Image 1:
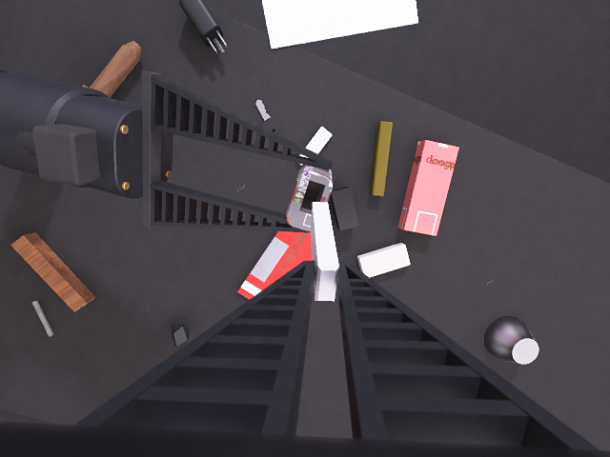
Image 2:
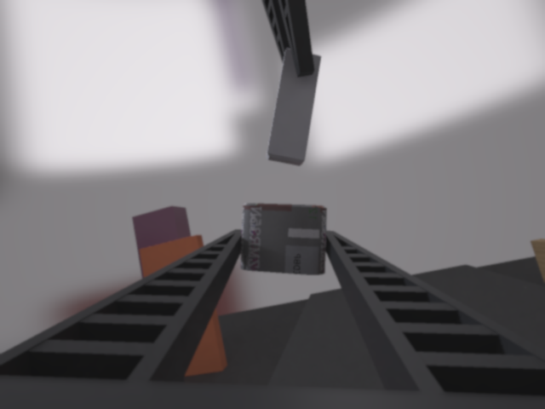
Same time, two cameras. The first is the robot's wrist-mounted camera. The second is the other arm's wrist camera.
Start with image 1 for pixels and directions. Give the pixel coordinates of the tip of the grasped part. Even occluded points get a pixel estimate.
x=318, y=216

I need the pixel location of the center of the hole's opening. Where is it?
x=312, y=198

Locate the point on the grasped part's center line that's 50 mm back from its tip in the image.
x=326, y=282

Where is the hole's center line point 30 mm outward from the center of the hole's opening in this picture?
x=309, y=217

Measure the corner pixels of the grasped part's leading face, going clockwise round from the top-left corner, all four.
x=314, y=202, x=325, y=203, x=322, y=228, x=312, y=228

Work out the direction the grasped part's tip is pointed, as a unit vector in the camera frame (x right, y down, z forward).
[-0.02, -0.52, 0.85]

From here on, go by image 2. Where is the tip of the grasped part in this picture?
x=284, y=161

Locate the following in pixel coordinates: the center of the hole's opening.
x=277, y=205

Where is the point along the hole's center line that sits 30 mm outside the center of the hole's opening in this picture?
x=280, y=135

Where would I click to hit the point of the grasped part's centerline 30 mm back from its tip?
x=295, y=99

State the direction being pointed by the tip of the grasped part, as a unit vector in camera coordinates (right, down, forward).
[-0.17, 0.98, -0.14]

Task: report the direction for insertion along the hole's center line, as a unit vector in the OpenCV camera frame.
[-0.04, 1.00, -0.04]

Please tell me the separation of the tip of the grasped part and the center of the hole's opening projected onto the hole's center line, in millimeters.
19.6 mm

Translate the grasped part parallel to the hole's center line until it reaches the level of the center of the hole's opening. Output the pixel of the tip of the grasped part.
x=282, y=205

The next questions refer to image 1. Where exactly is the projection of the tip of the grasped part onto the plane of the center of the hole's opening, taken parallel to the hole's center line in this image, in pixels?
x=319, y=203

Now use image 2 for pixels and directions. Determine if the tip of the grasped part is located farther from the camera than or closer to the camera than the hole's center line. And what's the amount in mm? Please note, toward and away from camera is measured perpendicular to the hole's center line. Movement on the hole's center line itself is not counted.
Farther, 4.4 mm

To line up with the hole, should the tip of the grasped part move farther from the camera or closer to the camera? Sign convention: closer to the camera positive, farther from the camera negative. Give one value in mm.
+4.4

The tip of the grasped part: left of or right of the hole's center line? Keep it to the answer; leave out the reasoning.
Right

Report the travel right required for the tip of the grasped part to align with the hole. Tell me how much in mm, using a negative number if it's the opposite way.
-2.2

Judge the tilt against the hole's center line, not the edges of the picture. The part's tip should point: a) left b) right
b

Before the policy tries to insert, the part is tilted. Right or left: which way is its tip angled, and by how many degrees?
Left, 7 degrees

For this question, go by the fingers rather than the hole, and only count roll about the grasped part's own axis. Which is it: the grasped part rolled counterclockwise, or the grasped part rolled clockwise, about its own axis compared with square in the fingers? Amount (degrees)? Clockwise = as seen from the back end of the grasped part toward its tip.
Clockwise, 5°

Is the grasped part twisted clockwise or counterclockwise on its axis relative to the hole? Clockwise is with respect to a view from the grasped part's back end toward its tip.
Counterclockwise

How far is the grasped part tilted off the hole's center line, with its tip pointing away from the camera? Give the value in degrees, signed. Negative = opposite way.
-6

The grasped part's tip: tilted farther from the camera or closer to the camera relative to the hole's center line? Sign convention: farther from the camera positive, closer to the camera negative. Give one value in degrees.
-6

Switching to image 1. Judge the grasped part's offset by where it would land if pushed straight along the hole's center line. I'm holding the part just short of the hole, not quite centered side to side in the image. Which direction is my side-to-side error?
Rightward.

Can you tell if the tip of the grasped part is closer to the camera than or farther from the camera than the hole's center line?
Farther

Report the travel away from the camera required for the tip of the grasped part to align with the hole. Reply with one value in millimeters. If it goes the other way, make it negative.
-2.6
